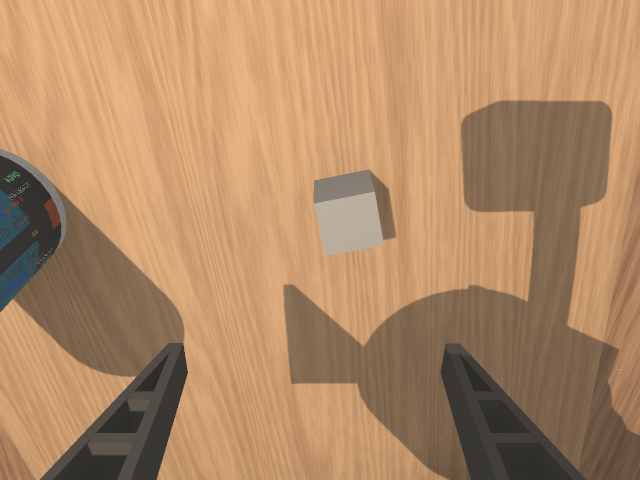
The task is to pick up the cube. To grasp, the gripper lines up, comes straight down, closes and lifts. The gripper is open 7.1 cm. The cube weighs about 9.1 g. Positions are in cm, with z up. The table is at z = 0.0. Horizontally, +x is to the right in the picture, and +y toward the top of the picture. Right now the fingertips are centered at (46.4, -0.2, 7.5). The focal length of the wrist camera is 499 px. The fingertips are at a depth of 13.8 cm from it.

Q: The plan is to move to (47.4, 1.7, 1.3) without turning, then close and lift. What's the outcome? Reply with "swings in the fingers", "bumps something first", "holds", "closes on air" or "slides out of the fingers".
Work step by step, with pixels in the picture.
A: Open fingertips: (247, 200) and (440, 201)
Their height above the table: 1.3 cm
Way in: clear.
The fingers overlap it by 0.8 cm from their tips.
Width at the pads: 2.3 cm
Once gripped, the pads press on it about 5° from head-on.
Weight: about 9.1 g
Center of mass: (347, 211), 0.6 cm horizontally from the middle of where it's gripped
The pads can hold that.
Answer: holds

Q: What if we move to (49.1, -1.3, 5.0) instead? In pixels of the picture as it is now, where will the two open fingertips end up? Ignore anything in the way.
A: (290, 329) and (503, 330)

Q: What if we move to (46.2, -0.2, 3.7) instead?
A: (206, 281) and (413, 281)
